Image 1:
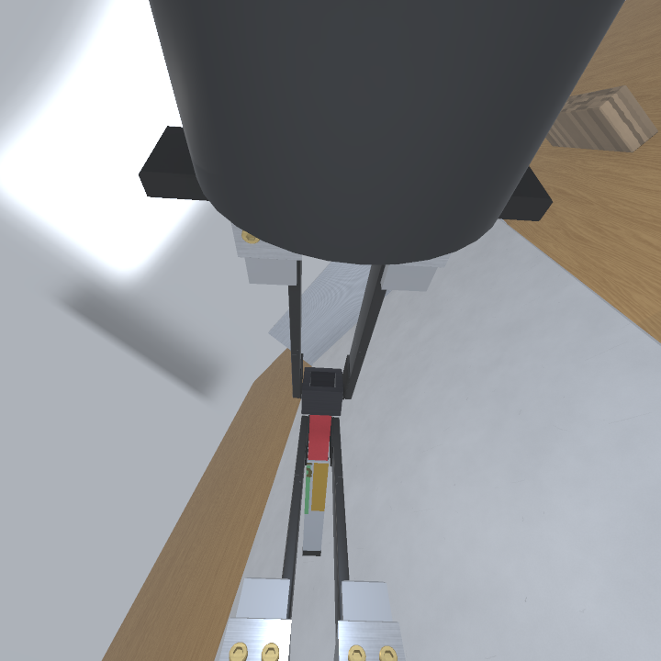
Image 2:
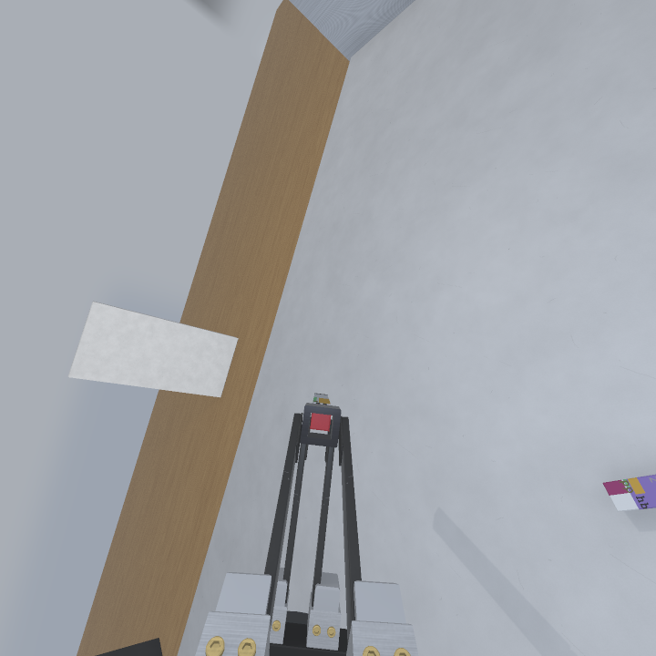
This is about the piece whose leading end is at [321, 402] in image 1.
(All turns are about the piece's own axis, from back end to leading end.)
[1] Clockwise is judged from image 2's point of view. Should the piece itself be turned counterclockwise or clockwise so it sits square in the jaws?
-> Counterclockwise
